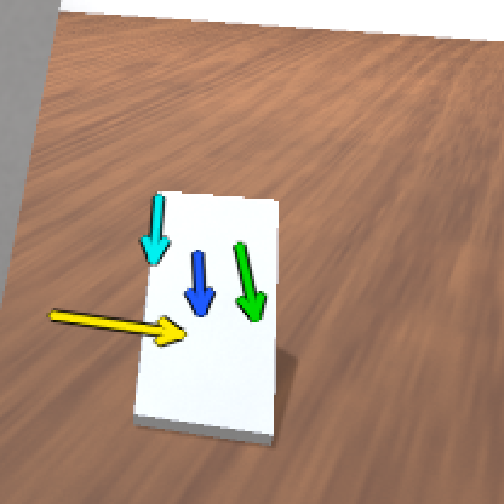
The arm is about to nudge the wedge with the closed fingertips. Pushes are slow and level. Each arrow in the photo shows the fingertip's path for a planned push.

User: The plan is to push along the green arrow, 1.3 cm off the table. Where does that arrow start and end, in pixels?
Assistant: From (239, 246) to (255, 317)

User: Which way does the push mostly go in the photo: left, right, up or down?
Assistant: down

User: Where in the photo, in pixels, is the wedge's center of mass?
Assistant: (204, 313)

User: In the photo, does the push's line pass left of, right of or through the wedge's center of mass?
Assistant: Right of it

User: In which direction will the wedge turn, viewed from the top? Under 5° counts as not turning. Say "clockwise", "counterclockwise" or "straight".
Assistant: clockwise
